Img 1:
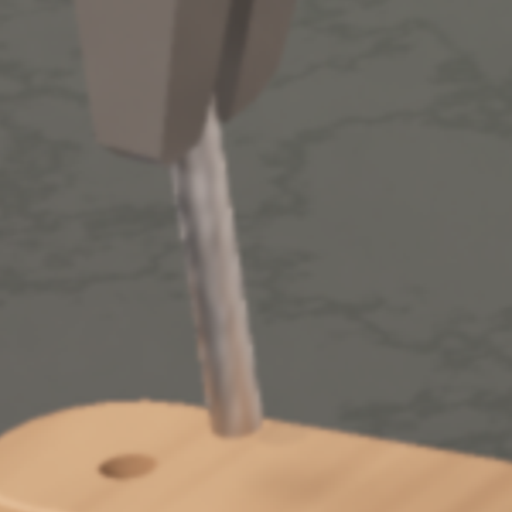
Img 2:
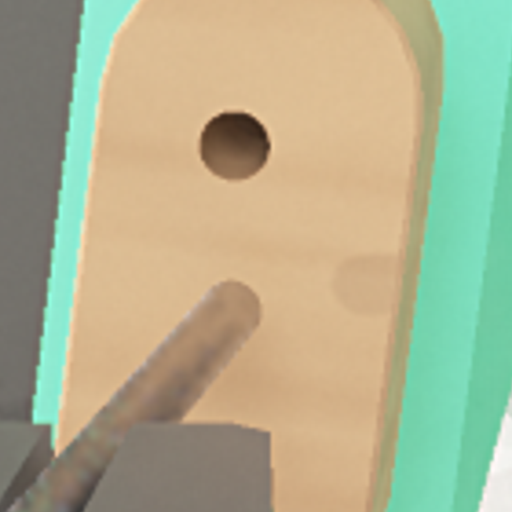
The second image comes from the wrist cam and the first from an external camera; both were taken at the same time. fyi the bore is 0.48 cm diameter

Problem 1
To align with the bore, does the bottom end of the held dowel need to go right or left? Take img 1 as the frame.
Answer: left

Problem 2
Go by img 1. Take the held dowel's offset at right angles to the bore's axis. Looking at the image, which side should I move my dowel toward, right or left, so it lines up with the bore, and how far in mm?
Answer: Left, 8.8 mm

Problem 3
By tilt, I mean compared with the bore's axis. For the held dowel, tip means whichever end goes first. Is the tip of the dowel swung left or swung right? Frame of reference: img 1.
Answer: It's swung right.

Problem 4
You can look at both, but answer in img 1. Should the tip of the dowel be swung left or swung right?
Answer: It should be swung left.

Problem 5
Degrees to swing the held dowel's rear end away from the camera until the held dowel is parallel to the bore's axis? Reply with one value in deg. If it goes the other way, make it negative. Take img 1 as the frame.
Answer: 3

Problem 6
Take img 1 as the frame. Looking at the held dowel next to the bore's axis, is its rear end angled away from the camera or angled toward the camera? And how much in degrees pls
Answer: toward, 3°

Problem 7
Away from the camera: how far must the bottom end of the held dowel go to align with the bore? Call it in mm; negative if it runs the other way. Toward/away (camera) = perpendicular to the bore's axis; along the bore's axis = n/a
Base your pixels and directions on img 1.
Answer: 4.3

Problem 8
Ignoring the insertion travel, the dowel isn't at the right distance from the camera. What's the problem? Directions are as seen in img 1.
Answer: It's too close to the camera.
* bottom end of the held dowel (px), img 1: (237, 426)
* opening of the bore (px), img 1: (127, 466)
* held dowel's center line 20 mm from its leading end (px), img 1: (201, 192)
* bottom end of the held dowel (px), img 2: (231, 311)
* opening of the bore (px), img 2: (234, 146)
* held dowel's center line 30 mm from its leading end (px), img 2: (78, 488)
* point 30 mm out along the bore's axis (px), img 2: (124, 290)
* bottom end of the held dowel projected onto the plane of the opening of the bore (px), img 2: (243, 290)
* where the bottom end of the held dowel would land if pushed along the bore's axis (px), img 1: (242, 476)
